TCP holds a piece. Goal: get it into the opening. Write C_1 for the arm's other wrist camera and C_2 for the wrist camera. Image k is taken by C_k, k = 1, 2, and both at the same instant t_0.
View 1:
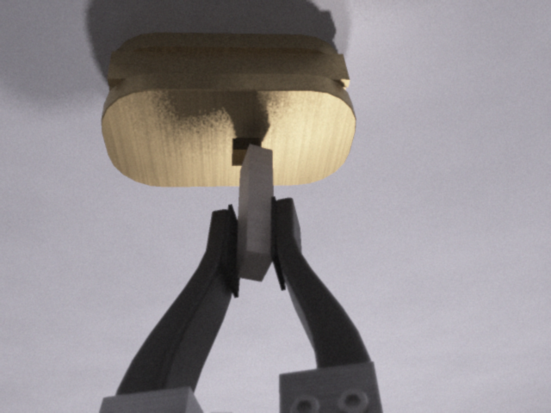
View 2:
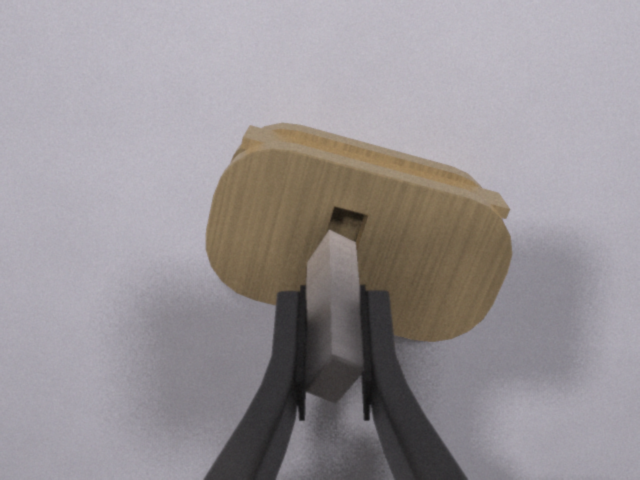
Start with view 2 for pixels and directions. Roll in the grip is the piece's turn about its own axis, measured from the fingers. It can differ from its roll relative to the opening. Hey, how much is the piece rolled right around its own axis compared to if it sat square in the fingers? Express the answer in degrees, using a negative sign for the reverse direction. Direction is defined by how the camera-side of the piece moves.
31
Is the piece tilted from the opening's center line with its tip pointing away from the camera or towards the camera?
towards
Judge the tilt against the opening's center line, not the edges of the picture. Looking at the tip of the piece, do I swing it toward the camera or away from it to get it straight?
Away
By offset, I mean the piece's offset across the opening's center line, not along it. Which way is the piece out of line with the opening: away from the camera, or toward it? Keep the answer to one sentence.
It is out of line away from the camera.
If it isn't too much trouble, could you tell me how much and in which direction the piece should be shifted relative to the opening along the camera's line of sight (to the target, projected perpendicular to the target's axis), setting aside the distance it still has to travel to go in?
2.3 mm toward the camera
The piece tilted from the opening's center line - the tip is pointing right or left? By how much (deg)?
2 degrees left
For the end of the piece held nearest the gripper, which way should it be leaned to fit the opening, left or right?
left
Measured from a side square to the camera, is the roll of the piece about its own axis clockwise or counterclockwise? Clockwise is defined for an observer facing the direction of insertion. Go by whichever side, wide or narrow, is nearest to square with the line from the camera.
clockwise
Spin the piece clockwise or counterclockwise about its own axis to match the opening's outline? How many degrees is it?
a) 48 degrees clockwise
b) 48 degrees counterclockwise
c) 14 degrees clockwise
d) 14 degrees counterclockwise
d
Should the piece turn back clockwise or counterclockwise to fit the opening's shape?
counterclockwise
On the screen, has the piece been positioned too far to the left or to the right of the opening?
It has been positioned too far to the left.
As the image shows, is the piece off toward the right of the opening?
No
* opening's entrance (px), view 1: (246, 152)
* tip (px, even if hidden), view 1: (256, 159)
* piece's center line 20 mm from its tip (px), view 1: (255, 203)
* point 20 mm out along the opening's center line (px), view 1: (249, 200)
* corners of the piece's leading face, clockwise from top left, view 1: (250, 144), (270, 149), (261, 173), (241, 168)
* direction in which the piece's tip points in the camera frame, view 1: [-0.02, -0.70, 0.71]
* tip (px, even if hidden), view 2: (331, 251)
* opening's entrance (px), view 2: (344, 233)
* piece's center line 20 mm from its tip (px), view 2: (332, 301)
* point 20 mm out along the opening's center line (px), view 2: (344, 269)
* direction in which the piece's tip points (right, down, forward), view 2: [0.00, -0.55, 0.84]
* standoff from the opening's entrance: 6.0 mm
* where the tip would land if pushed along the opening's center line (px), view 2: (331, 241)
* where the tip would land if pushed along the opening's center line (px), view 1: (254, 145)
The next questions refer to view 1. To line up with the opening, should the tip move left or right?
left
